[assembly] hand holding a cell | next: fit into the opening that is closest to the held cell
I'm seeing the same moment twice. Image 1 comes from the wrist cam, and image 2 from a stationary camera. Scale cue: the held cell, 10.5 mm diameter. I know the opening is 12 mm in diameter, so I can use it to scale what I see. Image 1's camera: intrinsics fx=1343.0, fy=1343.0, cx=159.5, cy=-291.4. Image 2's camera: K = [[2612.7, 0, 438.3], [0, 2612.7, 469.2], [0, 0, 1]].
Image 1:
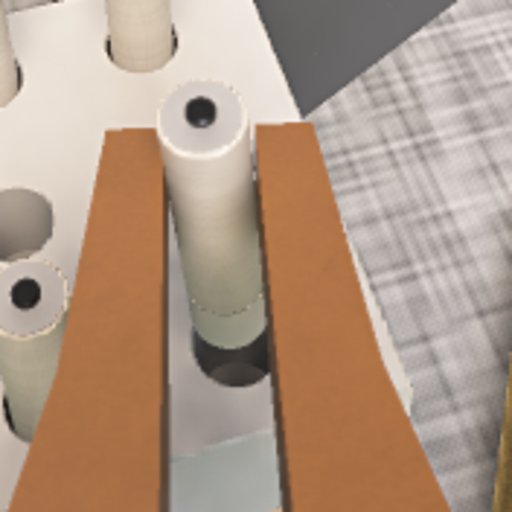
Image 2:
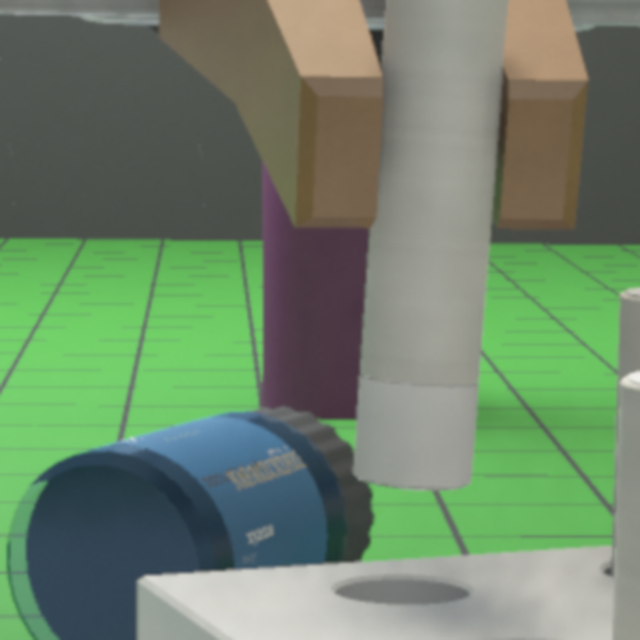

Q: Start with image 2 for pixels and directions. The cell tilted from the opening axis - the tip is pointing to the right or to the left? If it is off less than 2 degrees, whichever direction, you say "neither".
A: Left

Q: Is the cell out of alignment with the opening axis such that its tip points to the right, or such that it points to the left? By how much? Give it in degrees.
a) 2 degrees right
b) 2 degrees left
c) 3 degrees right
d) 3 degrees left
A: d

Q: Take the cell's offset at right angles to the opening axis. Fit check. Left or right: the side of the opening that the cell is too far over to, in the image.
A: Right

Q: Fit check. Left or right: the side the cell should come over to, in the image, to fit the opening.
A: Left

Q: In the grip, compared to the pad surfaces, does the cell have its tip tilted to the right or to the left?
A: Left

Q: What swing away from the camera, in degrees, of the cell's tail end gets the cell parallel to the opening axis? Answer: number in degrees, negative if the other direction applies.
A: -1

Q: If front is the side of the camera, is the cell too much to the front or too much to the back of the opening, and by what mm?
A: Too much to the back, 1 mm.

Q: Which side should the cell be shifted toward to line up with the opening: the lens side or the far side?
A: the lens side
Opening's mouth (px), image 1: (236, 341)
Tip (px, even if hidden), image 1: (230, 310)
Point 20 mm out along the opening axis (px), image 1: (234, 264)
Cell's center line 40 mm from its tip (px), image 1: (204, 136)
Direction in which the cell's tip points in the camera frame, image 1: [0.11, 0.78, 0.62]
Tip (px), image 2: (411, 481)
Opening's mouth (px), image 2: (402, 589)
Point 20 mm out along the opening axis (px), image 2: (406, 365)
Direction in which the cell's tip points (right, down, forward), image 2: [-0.07, 0.99, 0.15]
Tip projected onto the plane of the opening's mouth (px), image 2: (410, 587)
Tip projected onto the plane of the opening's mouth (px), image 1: (231, 346)

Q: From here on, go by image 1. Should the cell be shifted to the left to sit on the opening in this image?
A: No

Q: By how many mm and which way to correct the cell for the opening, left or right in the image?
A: 1 mm right

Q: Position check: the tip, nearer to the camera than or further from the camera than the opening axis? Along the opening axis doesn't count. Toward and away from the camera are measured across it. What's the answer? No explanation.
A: Nearer

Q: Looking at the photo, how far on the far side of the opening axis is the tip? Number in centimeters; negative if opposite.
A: -0.1
